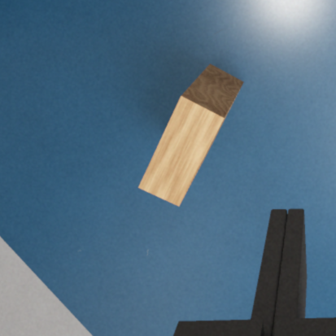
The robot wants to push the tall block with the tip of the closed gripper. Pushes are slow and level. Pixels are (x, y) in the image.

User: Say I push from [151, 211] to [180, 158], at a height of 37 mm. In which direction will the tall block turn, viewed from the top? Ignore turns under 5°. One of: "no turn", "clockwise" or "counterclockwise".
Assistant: no turn
